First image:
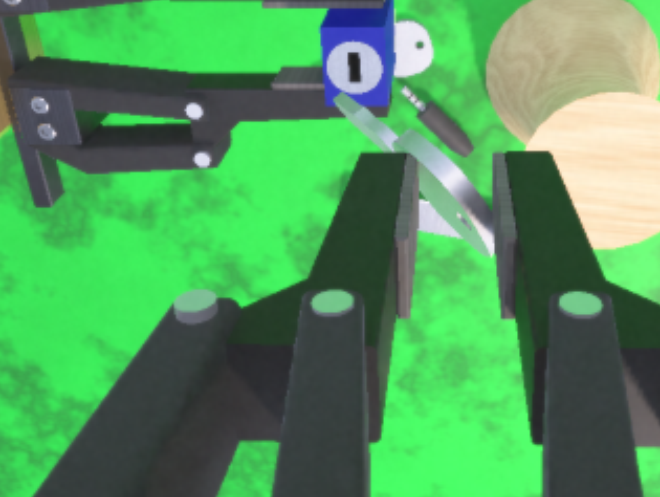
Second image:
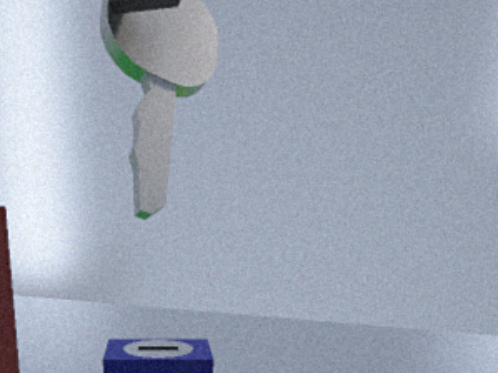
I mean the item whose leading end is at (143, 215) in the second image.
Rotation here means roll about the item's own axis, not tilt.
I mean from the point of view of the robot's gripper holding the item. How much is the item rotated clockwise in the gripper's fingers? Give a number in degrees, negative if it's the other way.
-25
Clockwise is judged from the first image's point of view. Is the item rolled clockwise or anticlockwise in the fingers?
Anticlockwise
